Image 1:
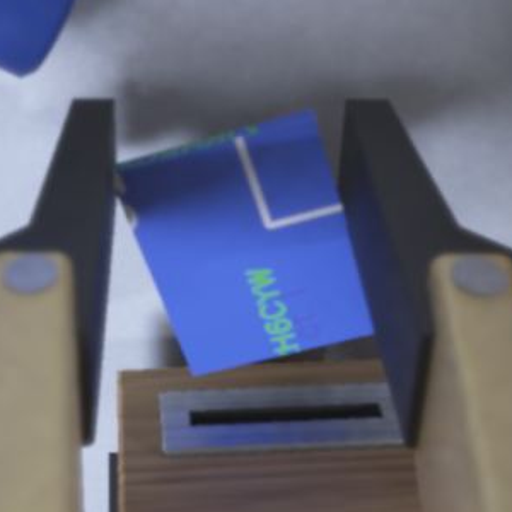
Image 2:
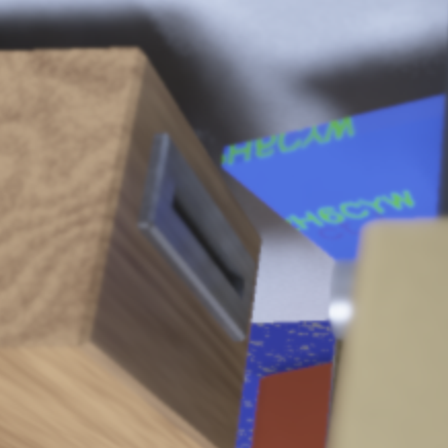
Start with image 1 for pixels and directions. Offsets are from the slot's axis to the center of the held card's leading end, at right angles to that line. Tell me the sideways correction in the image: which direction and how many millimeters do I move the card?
Right, 0.7 mm
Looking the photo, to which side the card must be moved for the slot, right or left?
Right
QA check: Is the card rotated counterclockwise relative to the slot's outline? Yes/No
No
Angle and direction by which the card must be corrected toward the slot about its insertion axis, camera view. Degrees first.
3.7° counterclockwise
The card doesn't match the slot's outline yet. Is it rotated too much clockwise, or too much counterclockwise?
It's rotated too much clockwise.
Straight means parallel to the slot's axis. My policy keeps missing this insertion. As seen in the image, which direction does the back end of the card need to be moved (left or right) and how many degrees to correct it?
Right, 18.2 degrees
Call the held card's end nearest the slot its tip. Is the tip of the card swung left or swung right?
It's swung right.
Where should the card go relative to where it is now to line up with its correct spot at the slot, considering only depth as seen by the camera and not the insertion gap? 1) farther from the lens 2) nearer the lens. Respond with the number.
2
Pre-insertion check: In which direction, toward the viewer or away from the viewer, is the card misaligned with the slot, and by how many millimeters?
Away from the viewer, 3.5 mm
